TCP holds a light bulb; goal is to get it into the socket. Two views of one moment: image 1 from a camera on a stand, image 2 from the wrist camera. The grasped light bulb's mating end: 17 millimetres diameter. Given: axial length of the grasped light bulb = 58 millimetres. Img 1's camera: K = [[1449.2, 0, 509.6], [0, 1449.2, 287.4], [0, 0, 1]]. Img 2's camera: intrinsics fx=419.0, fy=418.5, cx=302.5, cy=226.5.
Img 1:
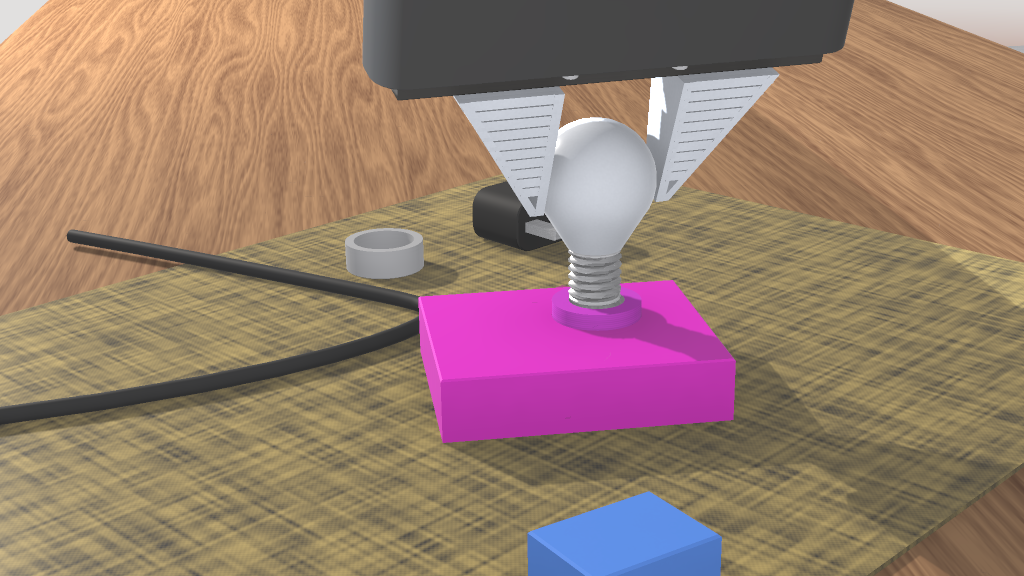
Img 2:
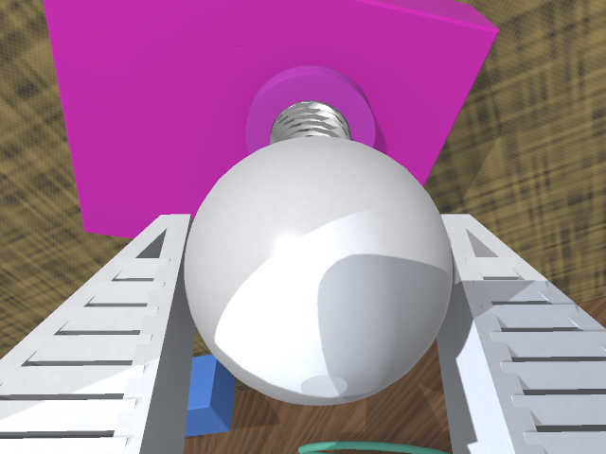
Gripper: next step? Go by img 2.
Move the light bulb 0.9 mm away from the camera. Then push it straight in.

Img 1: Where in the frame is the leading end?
x=594, y=297

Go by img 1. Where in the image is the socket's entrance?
x=596, y=299

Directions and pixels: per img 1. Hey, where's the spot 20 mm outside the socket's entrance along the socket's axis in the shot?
x=596, y=238

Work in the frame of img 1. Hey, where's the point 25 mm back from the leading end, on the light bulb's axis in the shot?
x=595, y=222

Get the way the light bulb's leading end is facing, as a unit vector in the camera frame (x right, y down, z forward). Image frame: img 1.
[0.02, 0.94, 0.34]

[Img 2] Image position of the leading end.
x=309, y=135

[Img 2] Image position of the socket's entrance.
x=310, y=138

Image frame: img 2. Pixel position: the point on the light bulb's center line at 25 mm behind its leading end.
x=313, y=207

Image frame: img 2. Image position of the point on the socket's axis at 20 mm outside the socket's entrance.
x=313, y=193

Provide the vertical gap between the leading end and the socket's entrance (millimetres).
0.2 mm

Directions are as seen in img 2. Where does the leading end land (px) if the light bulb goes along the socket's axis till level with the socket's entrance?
x=309, y=135

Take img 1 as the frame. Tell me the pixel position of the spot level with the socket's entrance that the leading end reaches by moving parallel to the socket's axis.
x=594, y=298
